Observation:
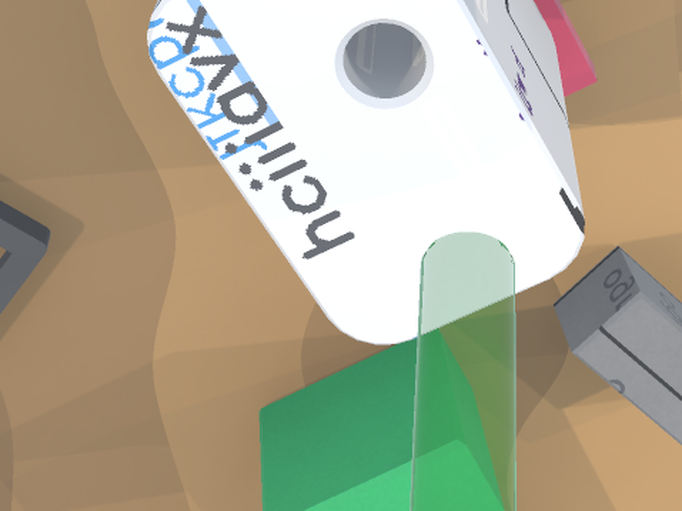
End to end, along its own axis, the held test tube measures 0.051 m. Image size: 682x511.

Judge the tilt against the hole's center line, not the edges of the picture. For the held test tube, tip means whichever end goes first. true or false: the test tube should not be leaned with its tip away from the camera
false

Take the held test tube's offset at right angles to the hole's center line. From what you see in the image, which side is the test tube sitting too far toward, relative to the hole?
The right

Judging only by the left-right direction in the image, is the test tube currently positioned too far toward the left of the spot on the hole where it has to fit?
No

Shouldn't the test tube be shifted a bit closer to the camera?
Yes

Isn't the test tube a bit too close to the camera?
No

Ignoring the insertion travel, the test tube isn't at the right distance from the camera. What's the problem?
It's too far from the camera.
